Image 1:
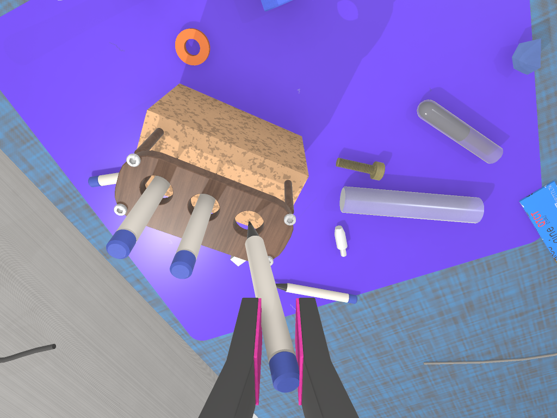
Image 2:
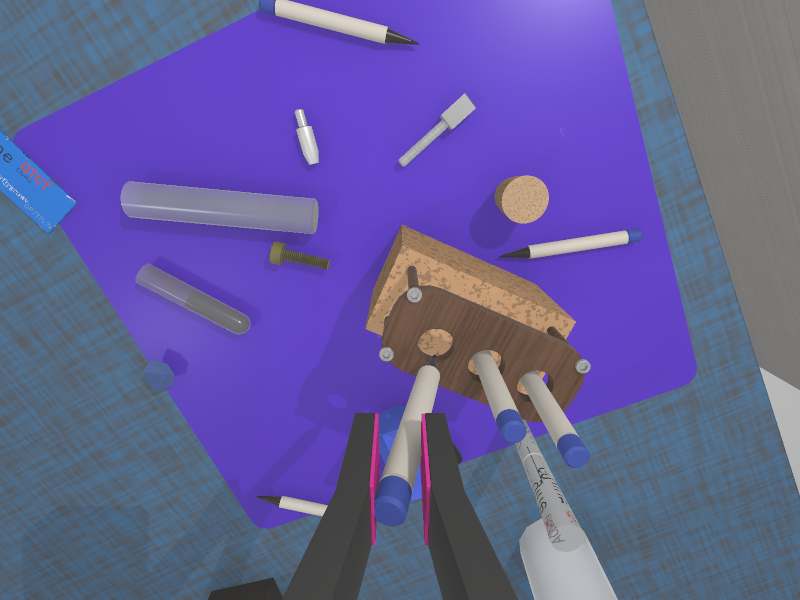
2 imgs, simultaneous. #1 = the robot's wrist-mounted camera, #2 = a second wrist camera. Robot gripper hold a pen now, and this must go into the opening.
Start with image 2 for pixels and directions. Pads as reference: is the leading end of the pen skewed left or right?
right
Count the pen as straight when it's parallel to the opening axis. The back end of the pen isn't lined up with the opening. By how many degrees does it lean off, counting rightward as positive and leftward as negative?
-11°
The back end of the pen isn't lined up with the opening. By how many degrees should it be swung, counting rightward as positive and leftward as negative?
+11°
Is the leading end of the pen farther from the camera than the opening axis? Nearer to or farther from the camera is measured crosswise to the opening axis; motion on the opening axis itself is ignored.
yes
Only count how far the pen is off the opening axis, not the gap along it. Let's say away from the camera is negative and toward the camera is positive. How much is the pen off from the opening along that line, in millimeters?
-3.1 mm
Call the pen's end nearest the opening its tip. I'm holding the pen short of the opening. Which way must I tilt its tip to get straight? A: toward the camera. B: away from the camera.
A
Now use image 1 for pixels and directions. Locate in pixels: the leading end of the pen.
(249, 221)
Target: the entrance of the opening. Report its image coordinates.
(248, 224)
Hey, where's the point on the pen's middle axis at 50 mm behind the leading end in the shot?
(264, 285)
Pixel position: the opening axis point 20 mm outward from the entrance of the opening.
(245, 246)
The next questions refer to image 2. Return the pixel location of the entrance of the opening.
(436, 346)
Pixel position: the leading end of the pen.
(434, 355)
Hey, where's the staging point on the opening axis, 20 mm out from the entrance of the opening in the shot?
(439, 365)
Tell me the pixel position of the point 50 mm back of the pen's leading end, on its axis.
(417, 415)
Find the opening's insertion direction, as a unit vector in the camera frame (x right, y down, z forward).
[0.00, -0.30, 0.95]
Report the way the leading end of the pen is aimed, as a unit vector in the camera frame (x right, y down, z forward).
[0.19, -0.29, 0.94]
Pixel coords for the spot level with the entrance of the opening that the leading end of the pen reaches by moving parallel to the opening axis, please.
(434, 352)
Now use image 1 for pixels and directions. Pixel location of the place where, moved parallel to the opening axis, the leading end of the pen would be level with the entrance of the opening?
(249, 219)
